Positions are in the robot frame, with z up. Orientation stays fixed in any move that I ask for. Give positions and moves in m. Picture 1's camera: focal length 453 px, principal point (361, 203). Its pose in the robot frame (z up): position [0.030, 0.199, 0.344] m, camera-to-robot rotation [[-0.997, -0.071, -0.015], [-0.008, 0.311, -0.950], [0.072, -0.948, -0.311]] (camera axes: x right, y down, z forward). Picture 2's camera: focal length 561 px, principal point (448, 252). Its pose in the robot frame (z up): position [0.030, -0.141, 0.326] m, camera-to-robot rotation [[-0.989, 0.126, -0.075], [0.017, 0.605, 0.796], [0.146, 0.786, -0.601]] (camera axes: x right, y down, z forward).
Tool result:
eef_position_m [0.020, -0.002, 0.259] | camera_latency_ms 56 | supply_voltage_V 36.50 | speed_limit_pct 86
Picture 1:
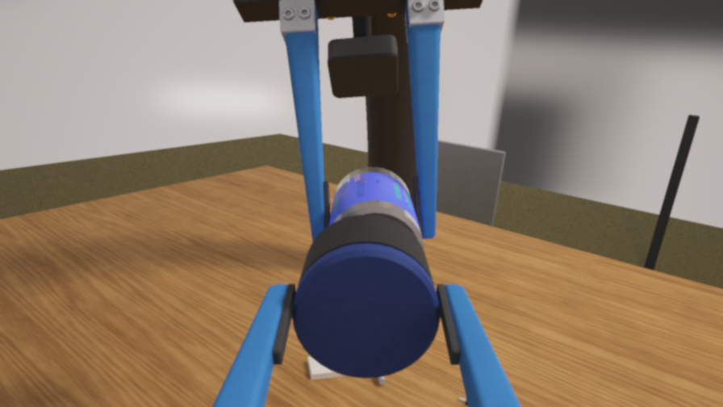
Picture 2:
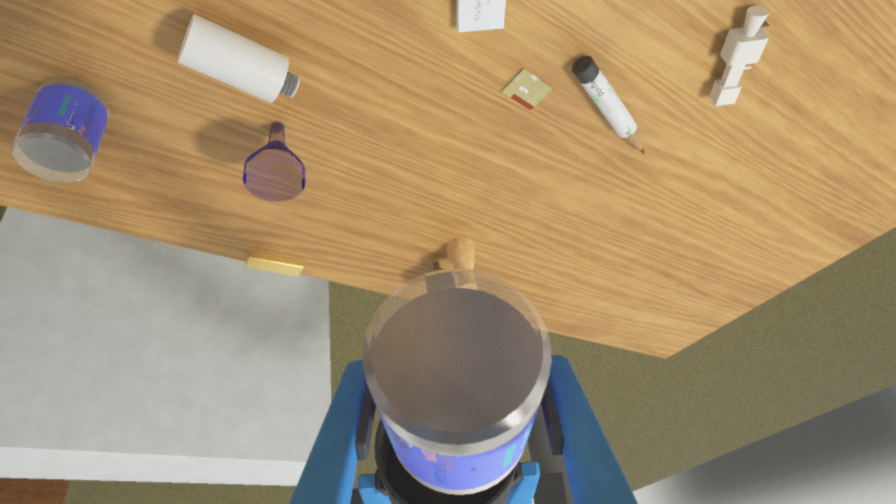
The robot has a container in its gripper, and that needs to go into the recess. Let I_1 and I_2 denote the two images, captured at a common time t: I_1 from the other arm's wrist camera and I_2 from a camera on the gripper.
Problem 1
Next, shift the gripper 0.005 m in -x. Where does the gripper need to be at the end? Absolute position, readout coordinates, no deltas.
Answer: [0.015, -0.002, 0.259]
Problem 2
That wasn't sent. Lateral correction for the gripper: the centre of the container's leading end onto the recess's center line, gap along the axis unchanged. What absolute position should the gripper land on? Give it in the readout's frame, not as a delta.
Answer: [0.024, -0.002, 0.259]
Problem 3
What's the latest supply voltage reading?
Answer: 36.50 V
